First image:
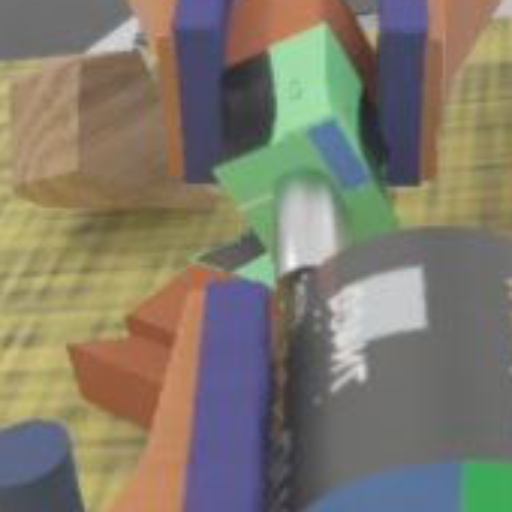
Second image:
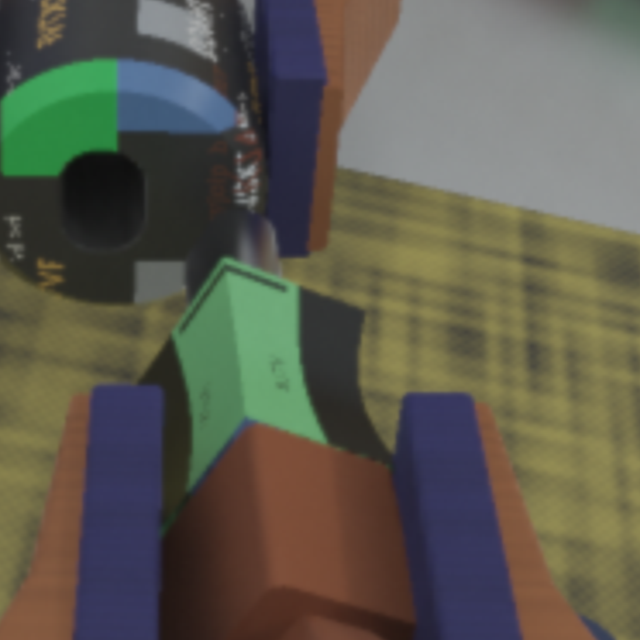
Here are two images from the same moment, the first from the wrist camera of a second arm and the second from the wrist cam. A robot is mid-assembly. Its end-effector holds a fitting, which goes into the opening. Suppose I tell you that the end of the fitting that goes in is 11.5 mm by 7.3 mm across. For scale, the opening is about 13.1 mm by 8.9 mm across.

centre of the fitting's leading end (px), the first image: (318, 302)
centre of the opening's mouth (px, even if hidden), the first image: (446, 333)
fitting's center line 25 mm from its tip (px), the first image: (310, 162)
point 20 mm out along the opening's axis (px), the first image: (434, 208)
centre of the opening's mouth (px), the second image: (102, 202)
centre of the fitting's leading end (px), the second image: (228, 248)
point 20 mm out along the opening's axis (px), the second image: (98, 325)
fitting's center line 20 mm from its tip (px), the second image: (246, 382)
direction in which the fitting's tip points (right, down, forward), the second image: [-0.07, -0.62, 0.78]
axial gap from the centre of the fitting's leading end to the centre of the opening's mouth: 0.60 cm
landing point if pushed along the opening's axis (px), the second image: (225, 214)
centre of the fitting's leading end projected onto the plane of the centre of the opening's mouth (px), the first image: (317, 342)
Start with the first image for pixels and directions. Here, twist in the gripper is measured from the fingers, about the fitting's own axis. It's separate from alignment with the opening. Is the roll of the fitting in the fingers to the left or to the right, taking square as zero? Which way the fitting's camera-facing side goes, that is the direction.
left
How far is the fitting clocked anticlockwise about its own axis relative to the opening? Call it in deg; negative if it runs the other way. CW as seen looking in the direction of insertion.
-26
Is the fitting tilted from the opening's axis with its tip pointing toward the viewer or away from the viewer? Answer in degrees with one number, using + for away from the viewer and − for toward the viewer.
-1
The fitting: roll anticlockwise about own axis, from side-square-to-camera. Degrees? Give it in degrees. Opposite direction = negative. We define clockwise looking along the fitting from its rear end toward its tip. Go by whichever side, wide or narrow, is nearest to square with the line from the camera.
-24
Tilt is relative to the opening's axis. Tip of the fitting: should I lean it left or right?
Left.
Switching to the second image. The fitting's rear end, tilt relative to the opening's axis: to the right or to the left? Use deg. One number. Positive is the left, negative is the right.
-3
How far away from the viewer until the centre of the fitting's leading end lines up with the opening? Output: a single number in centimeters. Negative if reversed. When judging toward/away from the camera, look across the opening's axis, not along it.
-0.18
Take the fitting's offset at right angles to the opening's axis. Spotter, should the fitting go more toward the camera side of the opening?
Yes
